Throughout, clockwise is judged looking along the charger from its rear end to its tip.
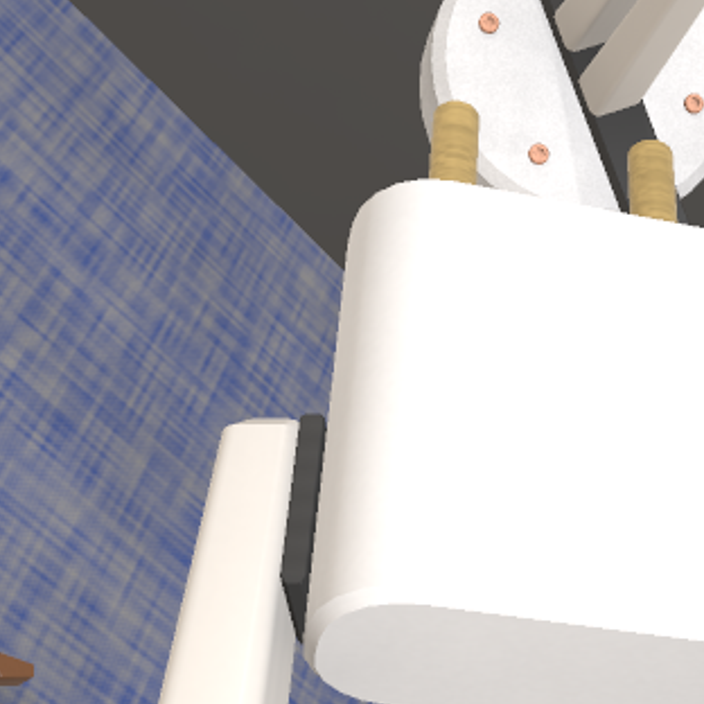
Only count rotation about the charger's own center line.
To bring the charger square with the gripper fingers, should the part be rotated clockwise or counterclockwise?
Counterclockwise
